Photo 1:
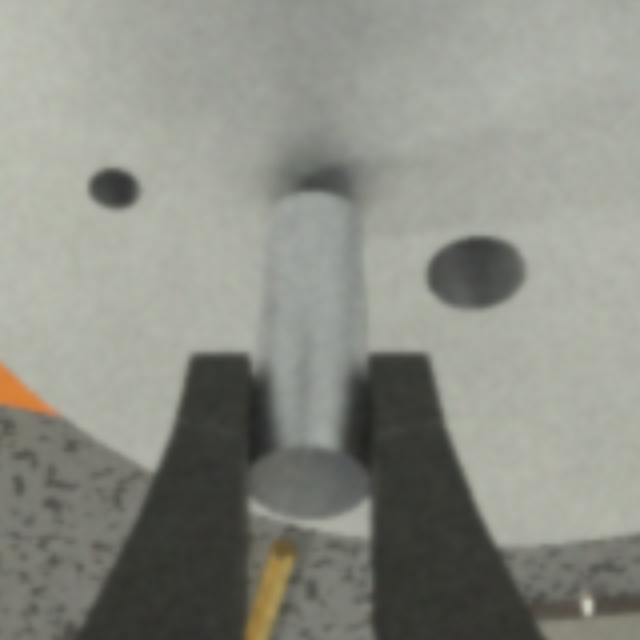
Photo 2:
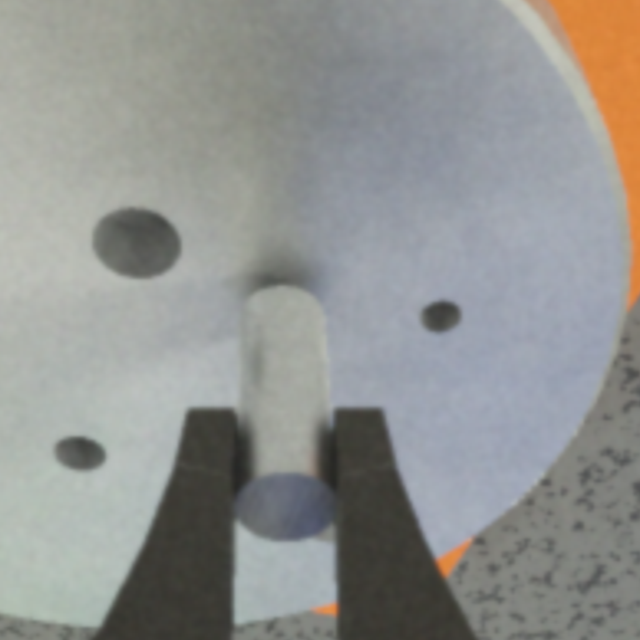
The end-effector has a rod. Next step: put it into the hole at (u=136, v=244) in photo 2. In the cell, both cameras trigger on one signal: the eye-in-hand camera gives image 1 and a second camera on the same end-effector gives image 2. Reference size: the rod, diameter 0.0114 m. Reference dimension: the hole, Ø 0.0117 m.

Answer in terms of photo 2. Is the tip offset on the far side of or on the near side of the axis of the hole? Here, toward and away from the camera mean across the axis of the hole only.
Far side
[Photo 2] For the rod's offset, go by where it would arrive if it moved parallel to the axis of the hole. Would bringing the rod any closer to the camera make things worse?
No
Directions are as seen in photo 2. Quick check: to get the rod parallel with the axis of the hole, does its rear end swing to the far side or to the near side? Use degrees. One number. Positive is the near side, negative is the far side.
-3
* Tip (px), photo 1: (314, 231)
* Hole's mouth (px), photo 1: (476, 273)
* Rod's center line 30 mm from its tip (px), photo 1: (309, 451)
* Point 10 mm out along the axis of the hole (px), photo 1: (484, 334)
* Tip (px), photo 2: (281, 320)
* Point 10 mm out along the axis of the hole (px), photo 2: (129, 293)
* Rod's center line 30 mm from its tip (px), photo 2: (285, 482)
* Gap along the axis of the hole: 4 mm
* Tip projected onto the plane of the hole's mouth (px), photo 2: (281, 301)
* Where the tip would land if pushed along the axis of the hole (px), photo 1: (314, 208)
